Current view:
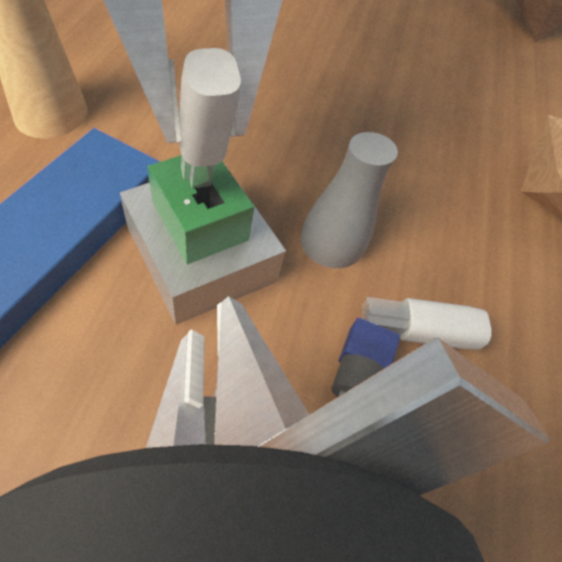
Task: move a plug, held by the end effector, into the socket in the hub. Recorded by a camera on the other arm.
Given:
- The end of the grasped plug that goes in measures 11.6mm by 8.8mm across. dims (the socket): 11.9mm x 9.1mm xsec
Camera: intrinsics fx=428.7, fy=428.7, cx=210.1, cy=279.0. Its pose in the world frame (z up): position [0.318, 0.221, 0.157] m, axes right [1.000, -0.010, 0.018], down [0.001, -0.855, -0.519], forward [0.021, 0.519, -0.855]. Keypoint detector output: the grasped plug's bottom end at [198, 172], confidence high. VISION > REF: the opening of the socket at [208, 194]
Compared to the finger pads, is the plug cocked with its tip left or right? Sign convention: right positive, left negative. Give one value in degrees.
-4
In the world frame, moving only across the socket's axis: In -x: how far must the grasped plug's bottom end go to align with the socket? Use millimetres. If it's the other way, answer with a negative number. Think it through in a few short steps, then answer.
Move right ≈ 3.8 mm, along [1.00, -0.01, 0.00]
Move away from the camera ≈ -3.2 mm, along [0.01, 1.00, 0.00]
x: 3.8 × 1.0 + -3.2 × 0.01 = 3.8 mm
Answer: -3.8
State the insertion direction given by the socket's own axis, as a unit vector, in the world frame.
[0.00, 0.00, -1.00]
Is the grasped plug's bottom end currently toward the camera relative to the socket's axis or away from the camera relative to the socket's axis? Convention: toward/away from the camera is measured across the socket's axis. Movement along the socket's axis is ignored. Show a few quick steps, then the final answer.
Tip at [198, 172], socket at [208, 194]
Gap along the axis ≈ 7.5 mm
Pushed straight in, it lands at [198, 187]
Its miss has a component of 6.7 px away from the camera
Scale that way ≈ 2.1 px/mm
Offset = 6.7 / 2.1 = 3.2 mm
Answer: away
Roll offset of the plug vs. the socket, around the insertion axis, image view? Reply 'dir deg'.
cw 14
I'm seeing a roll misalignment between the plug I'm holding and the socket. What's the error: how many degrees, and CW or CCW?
14° CW
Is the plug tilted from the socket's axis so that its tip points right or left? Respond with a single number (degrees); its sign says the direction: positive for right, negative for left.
-5
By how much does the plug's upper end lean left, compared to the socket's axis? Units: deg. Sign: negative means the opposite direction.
-5
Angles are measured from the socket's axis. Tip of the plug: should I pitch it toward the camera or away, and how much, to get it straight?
Toward, 12°
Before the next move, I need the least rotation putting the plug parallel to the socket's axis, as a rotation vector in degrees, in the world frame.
[-12, -5, 0]
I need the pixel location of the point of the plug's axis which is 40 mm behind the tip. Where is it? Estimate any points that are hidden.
[210, 84]
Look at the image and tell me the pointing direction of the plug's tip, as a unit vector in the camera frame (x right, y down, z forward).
[-0.11, 0.33, 0.94]
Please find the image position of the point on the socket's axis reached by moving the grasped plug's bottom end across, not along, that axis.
[209, 179]
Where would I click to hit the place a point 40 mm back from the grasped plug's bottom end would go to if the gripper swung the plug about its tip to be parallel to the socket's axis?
[197, 61]
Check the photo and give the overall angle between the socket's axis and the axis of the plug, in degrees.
13 degrees
